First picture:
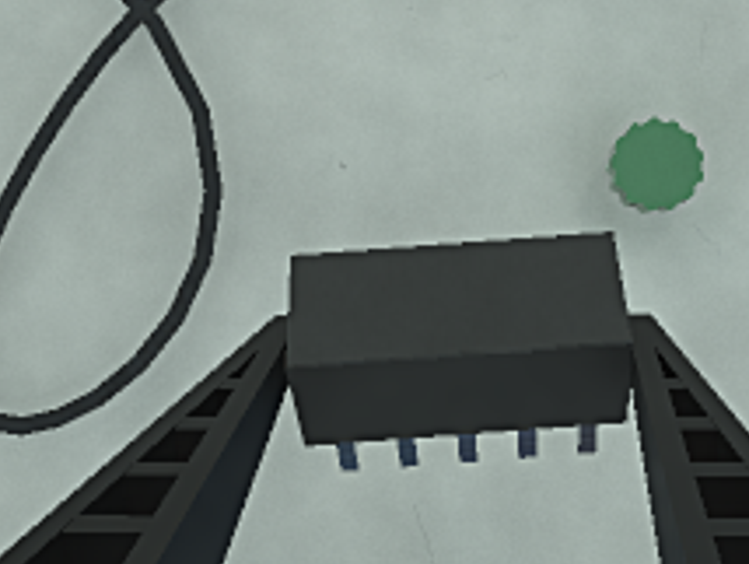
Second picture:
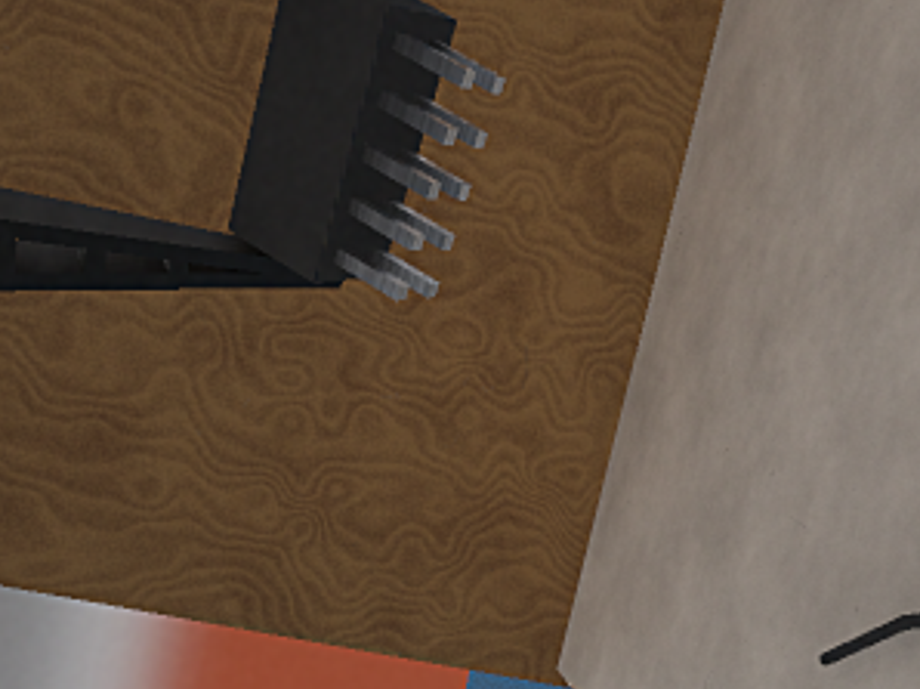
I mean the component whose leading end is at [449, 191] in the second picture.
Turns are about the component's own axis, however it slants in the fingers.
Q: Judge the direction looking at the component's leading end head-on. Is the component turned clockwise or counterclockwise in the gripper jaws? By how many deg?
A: clockwise, 4.8°
